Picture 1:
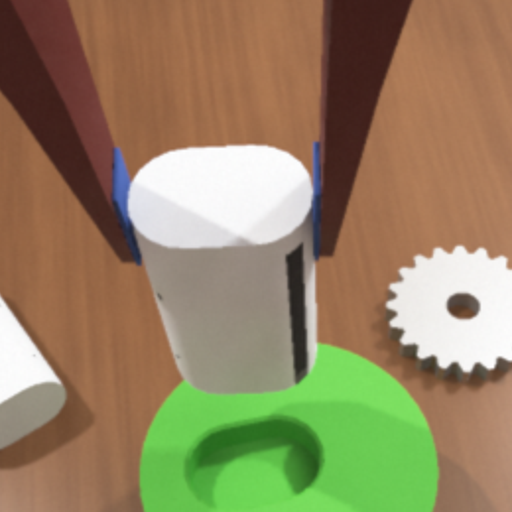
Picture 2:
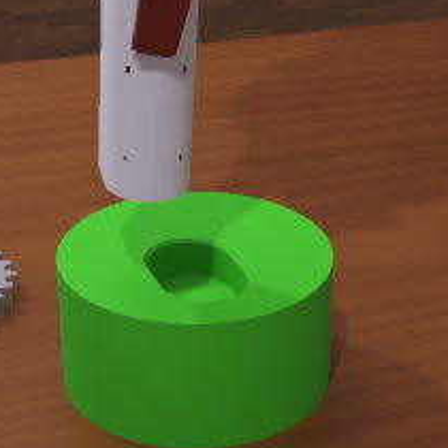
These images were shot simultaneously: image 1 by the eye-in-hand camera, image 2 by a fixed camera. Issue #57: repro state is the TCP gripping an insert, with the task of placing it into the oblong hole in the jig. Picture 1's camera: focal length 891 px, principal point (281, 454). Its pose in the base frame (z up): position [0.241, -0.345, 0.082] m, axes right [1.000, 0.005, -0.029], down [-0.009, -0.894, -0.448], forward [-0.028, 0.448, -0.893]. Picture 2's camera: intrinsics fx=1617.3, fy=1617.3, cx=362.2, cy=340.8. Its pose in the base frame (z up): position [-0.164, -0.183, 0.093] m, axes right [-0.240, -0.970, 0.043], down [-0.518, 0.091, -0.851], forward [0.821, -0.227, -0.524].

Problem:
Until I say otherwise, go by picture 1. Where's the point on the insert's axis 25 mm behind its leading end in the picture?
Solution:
(236, 293)
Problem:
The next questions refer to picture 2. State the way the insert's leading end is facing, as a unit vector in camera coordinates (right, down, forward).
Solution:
[-0.10, 0.84, 0.53]
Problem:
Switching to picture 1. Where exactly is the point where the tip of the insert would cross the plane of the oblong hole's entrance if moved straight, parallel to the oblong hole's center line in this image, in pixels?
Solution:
(253, 414)
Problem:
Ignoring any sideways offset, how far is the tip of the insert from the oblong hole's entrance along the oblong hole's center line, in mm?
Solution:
31 mm
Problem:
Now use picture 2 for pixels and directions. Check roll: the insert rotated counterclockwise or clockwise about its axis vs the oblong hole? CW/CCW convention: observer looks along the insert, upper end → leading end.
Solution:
clockwise
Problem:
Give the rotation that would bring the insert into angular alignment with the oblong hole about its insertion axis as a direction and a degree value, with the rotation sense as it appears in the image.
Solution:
anticlockwise 11.4 deg
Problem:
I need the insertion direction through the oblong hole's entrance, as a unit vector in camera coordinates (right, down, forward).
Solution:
[-0.04, 0.85, 0.52]
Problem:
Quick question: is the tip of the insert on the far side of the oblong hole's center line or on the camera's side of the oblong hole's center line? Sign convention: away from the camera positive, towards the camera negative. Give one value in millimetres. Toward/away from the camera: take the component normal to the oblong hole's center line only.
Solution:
-2
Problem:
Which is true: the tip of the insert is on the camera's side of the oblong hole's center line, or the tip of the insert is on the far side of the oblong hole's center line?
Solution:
camera's side
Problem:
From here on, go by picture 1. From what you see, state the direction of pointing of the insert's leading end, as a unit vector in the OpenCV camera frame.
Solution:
[0.05, 0.40, 0.92]
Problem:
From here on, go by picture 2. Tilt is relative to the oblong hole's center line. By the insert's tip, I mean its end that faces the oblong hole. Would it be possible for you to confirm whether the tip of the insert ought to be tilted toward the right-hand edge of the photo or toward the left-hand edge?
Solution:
It ought to be tilted toward the right-hand edge.
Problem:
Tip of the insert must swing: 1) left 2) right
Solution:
2
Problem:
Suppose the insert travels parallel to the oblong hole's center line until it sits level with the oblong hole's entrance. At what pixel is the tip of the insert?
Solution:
(146, 273)
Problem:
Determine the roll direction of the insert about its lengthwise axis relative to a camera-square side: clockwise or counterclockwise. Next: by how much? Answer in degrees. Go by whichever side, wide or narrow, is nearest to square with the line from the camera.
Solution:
9.3° counterclockwise
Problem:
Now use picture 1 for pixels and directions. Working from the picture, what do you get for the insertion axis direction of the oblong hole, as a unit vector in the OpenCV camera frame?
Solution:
[0.03, 0.45, 0.89]
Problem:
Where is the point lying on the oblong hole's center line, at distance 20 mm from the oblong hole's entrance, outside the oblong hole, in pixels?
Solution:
(249, 425)
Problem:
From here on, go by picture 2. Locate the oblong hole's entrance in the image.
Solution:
(197, 268)
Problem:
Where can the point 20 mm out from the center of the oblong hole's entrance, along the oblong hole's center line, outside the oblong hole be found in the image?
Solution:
(196, 204)
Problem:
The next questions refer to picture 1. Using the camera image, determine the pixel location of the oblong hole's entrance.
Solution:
(254, 461)
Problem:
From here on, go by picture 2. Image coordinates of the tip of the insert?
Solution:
(143, 173)
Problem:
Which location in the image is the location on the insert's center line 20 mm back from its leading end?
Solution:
(146, 103)
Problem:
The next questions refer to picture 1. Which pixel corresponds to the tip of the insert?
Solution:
(246, 352)
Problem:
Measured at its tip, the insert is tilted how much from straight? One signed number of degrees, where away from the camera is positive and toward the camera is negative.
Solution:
+3.1°
